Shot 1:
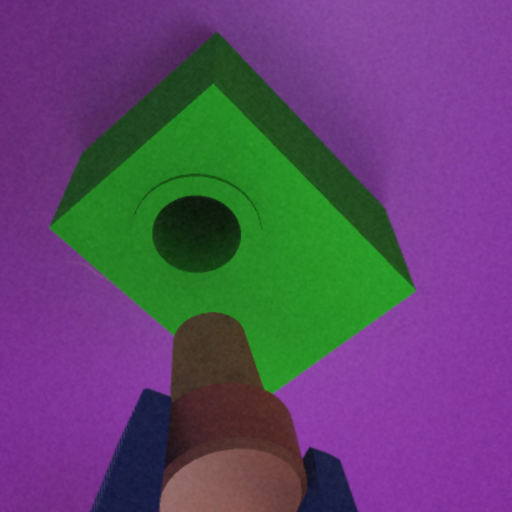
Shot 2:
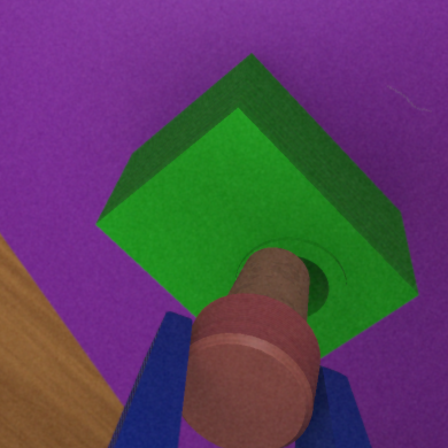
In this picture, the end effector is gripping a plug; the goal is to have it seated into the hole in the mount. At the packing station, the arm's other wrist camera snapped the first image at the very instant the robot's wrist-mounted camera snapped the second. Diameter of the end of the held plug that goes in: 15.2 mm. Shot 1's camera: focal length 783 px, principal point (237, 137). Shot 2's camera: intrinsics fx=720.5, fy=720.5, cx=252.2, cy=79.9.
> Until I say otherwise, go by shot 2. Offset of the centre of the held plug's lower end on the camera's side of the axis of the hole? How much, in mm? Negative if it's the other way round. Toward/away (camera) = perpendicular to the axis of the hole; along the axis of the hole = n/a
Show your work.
Shot 2: tip at (276, 277), hole at (290, 288)
Shot 1: tip at (209, 341), hole at (196, 235)
Let g be the gap along the axis, d the offset away from shot 2's camera, and s the offset to the right in shot 2
s ≈ -3.0 mm
In shot 2 it looks -1.8 mm out along the axis: 0.6 g + 0.8 d + 0.01 s = -1.8
In shot 1 it looks 17.9 mm out along the axis: 0.5 g - 0.86 d + 0.05 s = 17.9
Solving: g = 14.1 mm, d = -12.8 mm
So: 12.8
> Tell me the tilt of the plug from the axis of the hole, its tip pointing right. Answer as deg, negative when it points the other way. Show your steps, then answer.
Tip at (276, 277)
30 mm back along its center line: (242, 389)
If it were straight, that would be at (266, 400)
The difference has a component of 24.6 px left
At about 6.77 px/mm, that's 24.6 / 6.77 = 3.6 mm
Its tail end leans asin(3.6 / 30) = 7° that way, so its tip points right
So: 7
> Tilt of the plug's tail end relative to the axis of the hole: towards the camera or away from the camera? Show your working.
If it were straight, the plug would be seen about 36° from end-on
It's seen about 34° from end-on
Its tail end leans 36 - 34 = 2° towards the camera, so its tip points away from the camera
So: Towards
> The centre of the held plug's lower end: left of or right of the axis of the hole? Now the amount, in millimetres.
Left, 3.0 mm
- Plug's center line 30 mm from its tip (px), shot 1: (229, 487)
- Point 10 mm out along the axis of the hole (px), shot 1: (194, 264)
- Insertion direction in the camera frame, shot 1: [0.00, -0.39, 0.92]
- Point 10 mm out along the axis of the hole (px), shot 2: (289, 319)
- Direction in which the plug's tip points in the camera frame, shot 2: [0.20, -0.30, 0.93]
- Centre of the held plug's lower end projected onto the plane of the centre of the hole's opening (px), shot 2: (279, 235)
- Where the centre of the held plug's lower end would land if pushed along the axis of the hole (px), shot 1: (211, 294)
